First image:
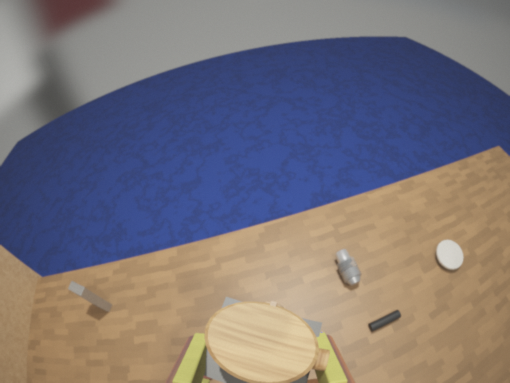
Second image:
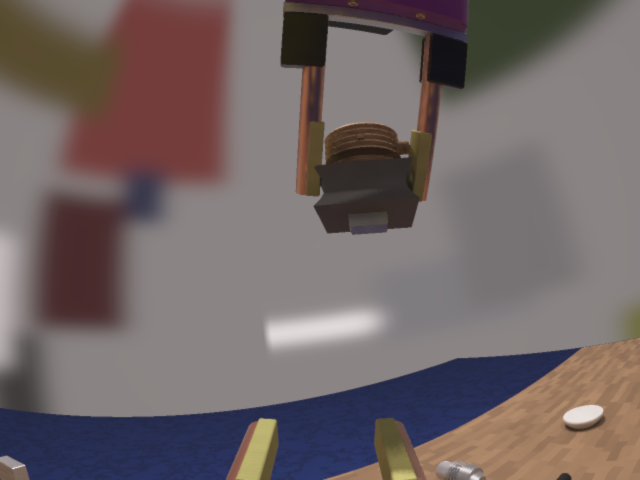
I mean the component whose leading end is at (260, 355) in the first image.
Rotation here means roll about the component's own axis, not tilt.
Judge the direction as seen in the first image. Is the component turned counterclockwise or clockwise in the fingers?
clockwise
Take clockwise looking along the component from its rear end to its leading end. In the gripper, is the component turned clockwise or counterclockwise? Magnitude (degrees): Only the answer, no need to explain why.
clockwise, 18°
